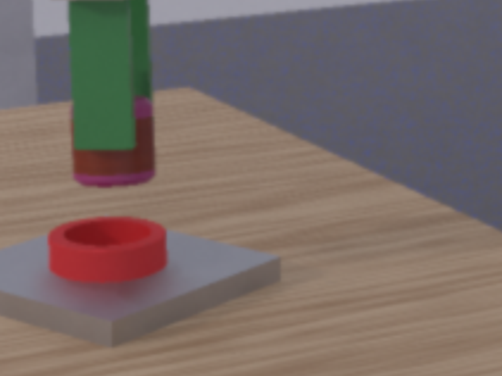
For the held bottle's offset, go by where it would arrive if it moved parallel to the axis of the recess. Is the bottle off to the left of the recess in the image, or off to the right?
It's off to the right.
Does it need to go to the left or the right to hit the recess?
left
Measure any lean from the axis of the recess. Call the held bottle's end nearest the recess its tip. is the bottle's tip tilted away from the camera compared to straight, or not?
no
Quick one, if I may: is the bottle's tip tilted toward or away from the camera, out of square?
Toward
